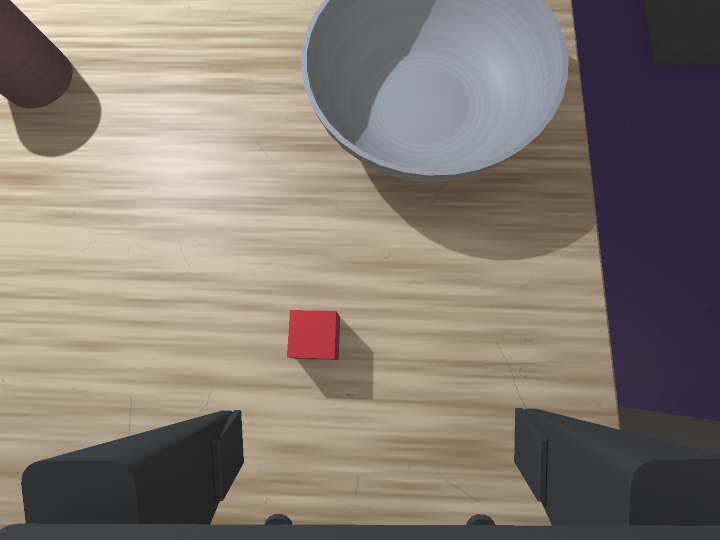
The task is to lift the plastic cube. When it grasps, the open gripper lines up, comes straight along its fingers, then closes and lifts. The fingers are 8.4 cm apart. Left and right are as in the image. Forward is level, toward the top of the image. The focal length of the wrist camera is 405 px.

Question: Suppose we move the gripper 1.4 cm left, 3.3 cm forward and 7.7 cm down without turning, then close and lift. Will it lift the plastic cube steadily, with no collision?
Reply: No

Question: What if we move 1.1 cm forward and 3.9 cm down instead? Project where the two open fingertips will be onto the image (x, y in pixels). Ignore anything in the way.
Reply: [274, 392] and [480, 390]
